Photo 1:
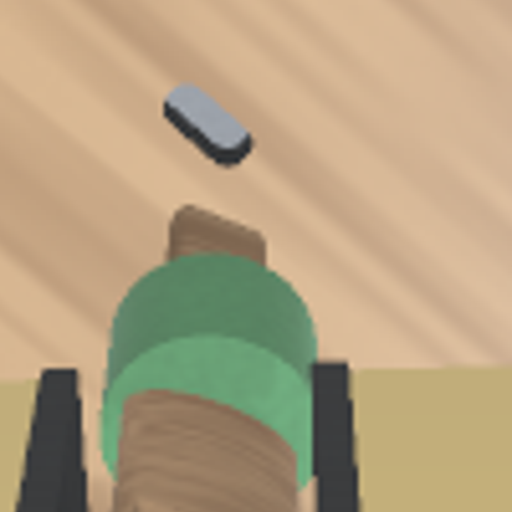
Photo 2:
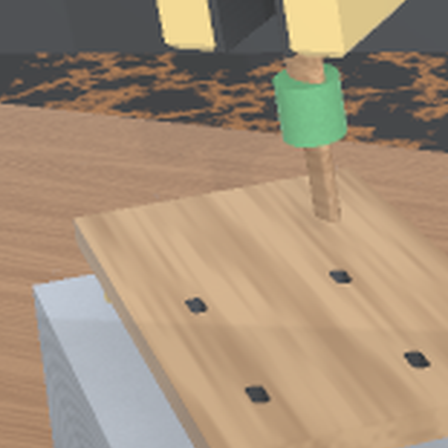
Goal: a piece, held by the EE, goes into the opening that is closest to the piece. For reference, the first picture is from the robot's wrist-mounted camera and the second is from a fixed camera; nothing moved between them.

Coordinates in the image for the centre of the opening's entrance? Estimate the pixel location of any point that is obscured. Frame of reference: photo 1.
(207, 126)
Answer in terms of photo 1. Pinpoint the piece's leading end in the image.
(217, 234)
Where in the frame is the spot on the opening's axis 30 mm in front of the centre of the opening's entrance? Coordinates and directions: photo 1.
(207, 274)
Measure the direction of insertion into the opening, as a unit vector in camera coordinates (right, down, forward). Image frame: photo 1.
[-0.02, -0.32, 0.95]
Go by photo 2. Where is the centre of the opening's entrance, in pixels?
(340, 276)
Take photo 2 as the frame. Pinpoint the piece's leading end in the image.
(328, 217)
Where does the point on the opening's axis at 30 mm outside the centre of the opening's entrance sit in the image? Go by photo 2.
(327, 98)
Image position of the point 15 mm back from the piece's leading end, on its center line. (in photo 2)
(314, 130)
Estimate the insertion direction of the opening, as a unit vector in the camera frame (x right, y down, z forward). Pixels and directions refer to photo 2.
[0.07, 0.95, 0.32]
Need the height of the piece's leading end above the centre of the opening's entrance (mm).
11.6
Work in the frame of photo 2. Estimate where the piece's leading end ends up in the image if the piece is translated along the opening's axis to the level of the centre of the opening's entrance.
(333, 284)
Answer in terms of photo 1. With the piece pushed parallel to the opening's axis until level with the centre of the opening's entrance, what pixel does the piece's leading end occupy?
(216, 180)
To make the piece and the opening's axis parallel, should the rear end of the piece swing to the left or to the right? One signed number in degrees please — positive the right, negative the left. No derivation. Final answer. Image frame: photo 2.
4
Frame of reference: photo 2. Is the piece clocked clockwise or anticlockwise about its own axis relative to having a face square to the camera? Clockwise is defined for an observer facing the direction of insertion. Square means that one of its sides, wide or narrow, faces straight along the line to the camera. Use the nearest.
Anticlockwise
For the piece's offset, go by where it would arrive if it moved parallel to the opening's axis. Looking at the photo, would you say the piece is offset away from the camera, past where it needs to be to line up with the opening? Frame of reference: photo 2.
No
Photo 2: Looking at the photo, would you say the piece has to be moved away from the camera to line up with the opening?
Yes
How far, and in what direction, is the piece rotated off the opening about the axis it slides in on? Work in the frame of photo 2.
19 degrees counterclockwise
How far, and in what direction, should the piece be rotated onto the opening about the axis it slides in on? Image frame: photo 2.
19 degrees clockwise
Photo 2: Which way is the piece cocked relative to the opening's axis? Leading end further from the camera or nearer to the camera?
Further
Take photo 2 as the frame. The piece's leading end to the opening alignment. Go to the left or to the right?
Right
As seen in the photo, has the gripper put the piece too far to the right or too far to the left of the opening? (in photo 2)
It has put it too far to the left.
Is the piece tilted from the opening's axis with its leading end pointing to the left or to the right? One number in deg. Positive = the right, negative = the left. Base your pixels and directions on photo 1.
1
